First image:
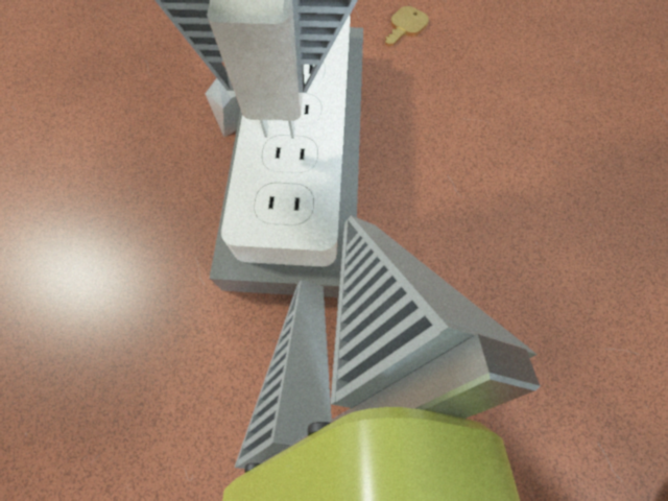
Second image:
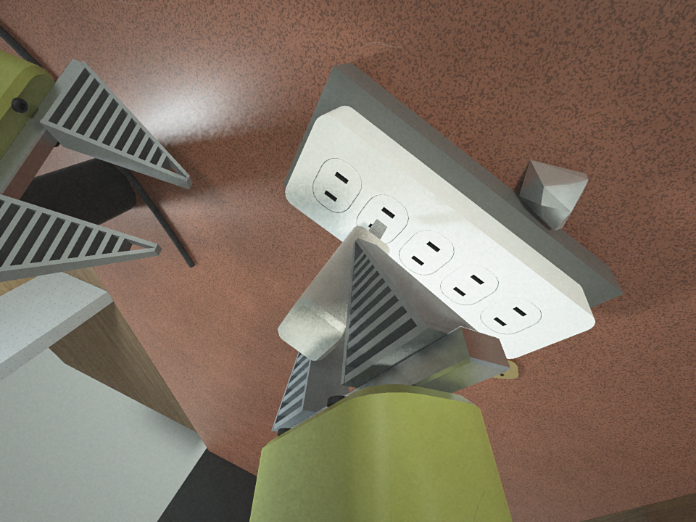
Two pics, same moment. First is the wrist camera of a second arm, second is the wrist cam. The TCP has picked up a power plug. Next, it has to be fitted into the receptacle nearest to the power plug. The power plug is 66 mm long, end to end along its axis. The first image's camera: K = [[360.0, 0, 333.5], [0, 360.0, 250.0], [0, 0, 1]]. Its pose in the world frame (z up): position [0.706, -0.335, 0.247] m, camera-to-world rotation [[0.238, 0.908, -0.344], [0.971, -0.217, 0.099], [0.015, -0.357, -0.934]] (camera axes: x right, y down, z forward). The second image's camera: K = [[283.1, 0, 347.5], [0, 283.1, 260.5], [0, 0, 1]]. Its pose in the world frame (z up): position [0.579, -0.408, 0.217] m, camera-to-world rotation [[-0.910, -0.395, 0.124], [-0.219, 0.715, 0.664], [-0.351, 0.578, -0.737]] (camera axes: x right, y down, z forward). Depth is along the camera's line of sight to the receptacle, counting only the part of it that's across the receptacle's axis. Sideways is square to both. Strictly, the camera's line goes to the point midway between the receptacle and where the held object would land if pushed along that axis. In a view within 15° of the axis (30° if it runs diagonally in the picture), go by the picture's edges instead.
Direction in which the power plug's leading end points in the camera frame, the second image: [0.37, -0.55, 0.75]
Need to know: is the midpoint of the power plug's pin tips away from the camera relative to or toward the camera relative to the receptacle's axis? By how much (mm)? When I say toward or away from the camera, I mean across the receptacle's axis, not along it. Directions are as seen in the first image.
0.0 mm
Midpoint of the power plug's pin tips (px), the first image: (280, 133)
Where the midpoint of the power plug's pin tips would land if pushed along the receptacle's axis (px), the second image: (383, 216)
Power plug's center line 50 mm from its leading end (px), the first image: (259, 42)
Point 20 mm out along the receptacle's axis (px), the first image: (285, 127)
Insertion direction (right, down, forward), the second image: [0.35, -0.58, 0.74]
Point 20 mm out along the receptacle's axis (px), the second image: (370, 240)
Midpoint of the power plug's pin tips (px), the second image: (374, 232)
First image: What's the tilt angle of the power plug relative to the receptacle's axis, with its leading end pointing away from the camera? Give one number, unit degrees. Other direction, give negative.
+2
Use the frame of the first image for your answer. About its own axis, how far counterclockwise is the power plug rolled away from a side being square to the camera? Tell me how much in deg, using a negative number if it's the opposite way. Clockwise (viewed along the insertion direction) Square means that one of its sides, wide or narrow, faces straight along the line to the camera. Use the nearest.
-16
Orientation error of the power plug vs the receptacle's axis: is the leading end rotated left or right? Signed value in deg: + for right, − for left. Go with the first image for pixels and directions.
+1
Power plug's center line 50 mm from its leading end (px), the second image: (330, 300)
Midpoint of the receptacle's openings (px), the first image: (290, 153)
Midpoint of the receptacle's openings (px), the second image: (381, 221)
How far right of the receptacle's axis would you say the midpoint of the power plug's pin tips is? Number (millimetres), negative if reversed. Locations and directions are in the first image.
-3.1
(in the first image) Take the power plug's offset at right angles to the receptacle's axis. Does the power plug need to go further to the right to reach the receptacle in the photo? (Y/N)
Y
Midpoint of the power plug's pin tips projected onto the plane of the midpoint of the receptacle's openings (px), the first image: (284, 154)
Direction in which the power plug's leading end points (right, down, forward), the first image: [0.00, 0.33, 0.95]
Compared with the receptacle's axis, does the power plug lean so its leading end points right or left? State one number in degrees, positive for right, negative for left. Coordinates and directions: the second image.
+2
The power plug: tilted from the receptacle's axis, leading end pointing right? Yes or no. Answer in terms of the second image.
Yes
